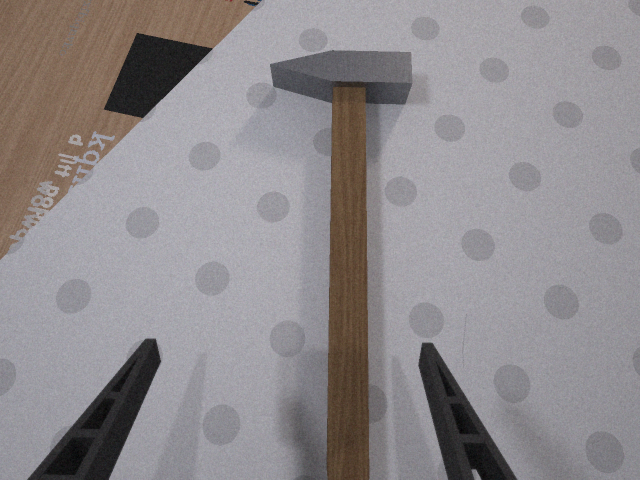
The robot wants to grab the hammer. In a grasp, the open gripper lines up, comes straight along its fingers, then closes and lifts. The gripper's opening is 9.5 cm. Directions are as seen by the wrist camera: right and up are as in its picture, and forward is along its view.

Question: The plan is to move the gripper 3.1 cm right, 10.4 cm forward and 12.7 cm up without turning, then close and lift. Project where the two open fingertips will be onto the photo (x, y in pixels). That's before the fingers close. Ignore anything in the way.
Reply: (273, 97) and (429, 99)

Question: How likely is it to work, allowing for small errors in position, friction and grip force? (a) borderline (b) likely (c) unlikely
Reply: b
